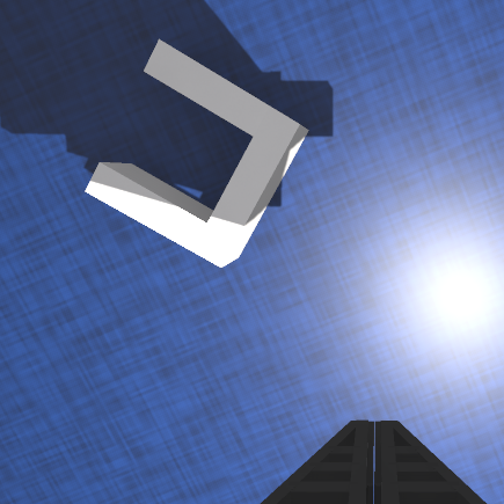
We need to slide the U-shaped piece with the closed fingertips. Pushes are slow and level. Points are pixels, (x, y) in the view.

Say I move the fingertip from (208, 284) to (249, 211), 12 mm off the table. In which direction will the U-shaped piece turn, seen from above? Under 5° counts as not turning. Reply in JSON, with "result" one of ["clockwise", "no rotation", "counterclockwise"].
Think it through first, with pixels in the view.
In the view, it goes mostly up.
The center of mass is at (215, 166).
The push's line passes right of the center of mass.
Pushing up, right of the center of mass, turns it counterclockwise.
Answer: {"result": "counterclockwise"}
